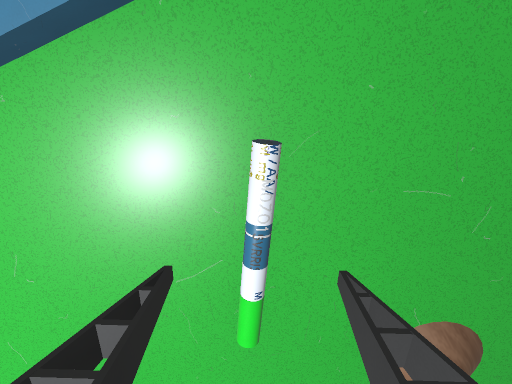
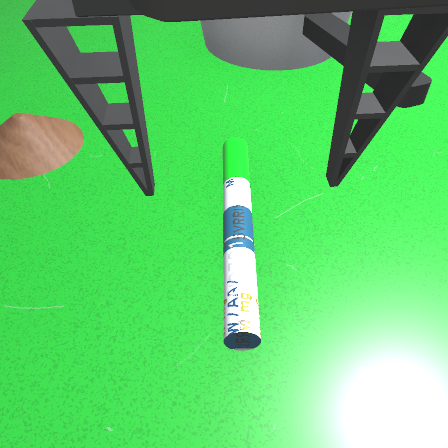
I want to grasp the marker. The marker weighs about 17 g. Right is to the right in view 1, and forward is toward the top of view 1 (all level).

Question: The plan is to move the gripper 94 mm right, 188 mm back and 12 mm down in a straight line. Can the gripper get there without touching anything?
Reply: Yes
